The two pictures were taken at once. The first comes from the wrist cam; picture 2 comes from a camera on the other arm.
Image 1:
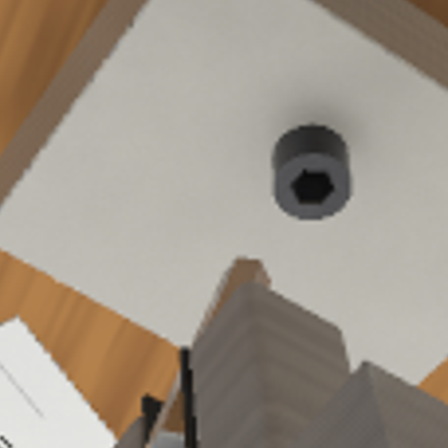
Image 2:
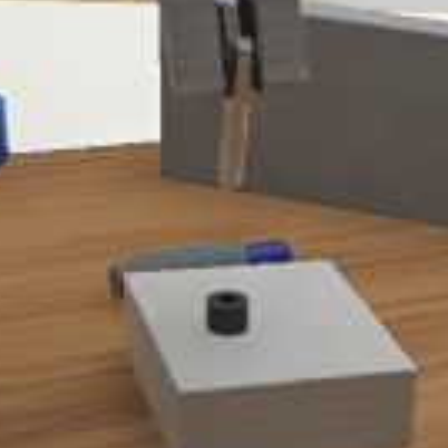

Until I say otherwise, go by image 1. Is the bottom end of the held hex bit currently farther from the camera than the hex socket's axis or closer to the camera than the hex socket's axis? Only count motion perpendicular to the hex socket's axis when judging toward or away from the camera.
Closer
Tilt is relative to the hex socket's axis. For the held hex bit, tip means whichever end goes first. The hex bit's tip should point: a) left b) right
a
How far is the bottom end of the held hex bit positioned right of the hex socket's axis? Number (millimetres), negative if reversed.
-7.2
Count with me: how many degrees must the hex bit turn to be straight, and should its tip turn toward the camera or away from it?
8 degrees, toward the camera.
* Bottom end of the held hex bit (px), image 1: (248, 275)
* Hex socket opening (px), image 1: (312, 187)
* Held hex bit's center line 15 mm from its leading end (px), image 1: (214, 355)
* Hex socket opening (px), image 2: (228, 299)
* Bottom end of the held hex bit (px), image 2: (229, 183)
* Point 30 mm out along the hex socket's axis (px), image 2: (229, 164)
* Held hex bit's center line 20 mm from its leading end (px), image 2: (238, 92)
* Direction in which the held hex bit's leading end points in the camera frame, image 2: [-0.19, 0.74, 0.64]
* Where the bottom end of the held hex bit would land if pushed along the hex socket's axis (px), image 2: (228, 322)
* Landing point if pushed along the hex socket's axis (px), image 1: (246, 120)
